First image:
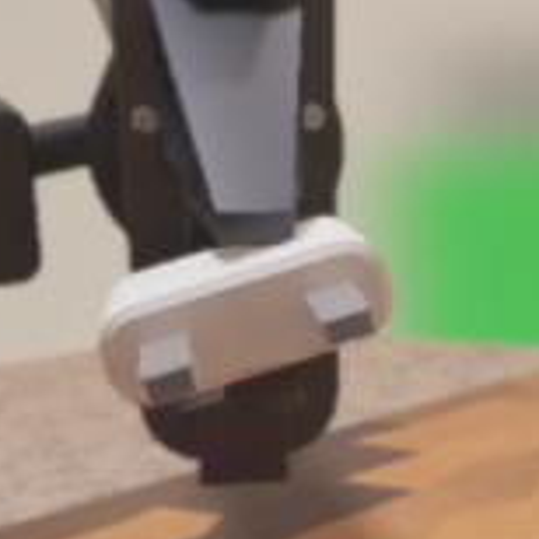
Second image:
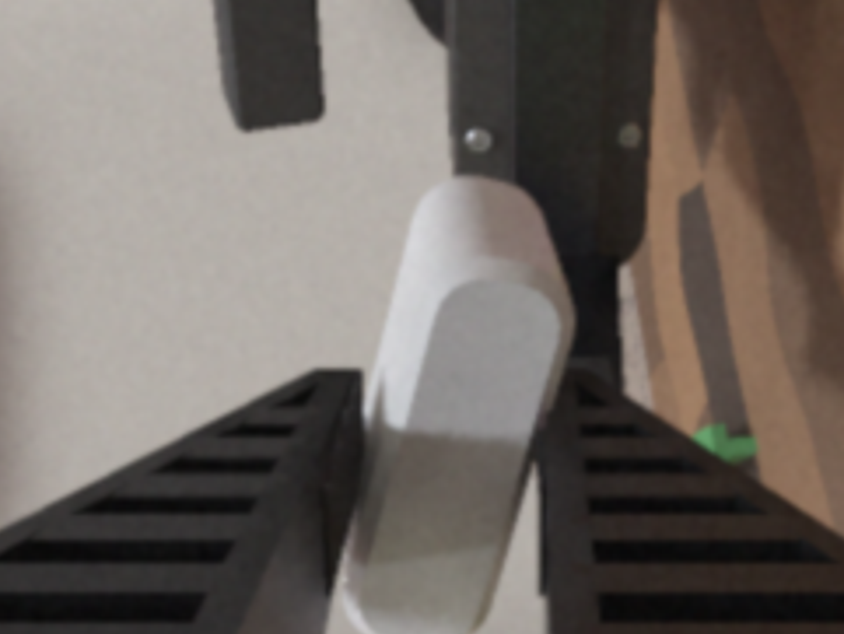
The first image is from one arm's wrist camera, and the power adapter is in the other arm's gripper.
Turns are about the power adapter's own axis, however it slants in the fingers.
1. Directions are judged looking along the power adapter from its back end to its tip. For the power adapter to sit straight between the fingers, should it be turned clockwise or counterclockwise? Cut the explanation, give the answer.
Counterclockwise
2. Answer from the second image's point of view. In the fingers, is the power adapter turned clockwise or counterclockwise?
Clockwise
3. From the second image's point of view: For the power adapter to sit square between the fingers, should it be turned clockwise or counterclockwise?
Counterclockwise
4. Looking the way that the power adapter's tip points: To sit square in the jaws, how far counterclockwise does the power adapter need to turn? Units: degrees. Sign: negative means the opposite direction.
15
